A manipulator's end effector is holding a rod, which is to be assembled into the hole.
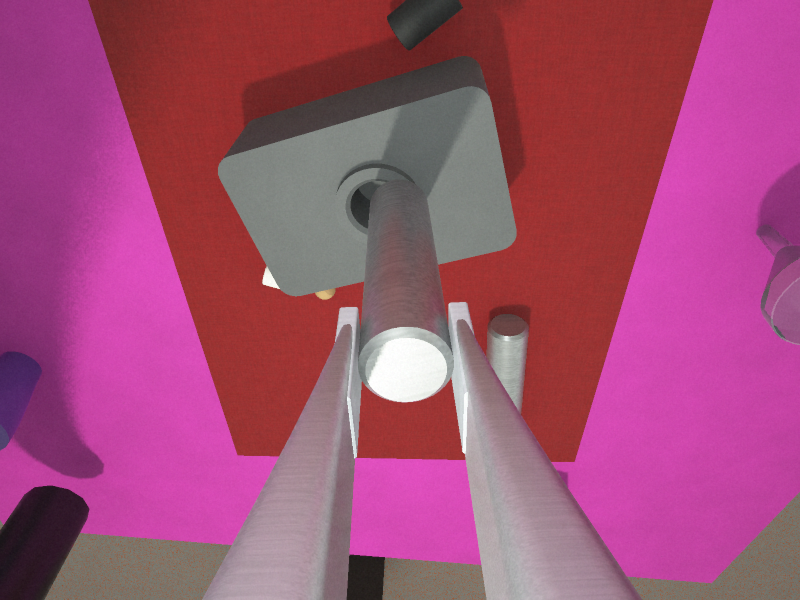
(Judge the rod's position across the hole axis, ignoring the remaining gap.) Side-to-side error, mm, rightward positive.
9.0 mm
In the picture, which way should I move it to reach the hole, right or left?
left
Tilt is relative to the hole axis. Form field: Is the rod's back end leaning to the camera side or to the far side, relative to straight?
The back end leans 6° to the camera side.
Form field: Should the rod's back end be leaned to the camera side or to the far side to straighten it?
The back end should be leaned 6° to the far side.
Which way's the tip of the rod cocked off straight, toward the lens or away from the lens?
Away
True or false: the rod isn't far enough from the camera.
True
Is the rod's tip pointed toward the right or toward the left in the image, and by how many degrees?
Toward the left, 2°
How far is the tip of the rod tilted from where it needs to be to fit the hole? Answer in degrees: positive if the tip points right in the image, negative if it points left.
-2°
